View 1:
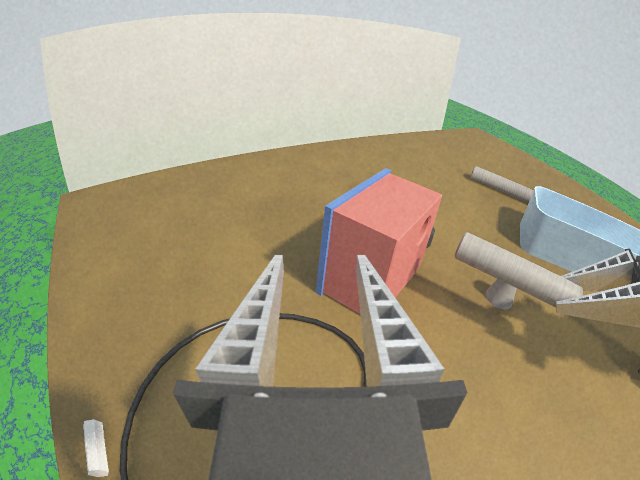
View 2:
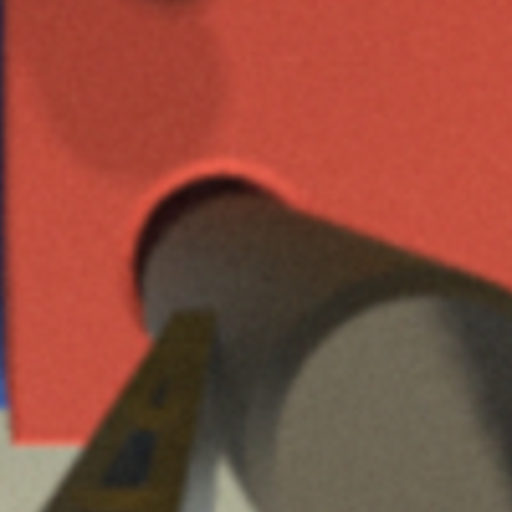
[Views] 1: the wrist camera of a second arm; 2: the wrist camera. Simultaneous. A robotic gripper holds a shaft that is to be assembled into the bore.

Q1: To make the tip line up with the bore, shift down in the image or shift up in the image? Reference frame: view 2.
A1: Up

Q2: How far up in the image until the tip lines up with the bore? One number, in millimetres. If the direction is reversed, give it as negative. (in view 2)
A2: 1.3

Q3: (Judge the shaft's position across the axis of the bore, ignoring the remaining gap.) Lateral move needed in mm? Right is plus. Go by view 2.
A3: 1.8 mm

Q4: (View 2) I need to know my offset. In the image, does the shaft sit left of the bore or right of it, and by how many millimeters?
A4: Left of it, 1.8 mm
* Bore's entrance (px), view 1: (424, 230)
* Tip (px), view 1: (459, 244)
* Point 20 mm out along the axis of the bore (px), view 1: (443, 239)
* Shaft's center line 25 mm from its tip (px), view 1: (484, 256)
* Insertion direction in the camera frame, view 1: [-0.80, -0.41, 0.44]
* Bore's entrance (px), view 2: (224, 265)
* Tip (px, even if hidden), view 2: (242, 296)
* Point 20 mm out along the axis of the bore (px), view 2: (241, 276)
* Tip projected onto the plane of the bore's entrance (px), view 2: (212, 274)
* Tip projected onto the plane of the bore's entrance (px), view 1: (425, 228)

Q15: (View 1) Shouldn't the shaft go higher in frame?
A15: No

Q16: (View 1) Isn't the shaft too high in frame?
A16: Yes
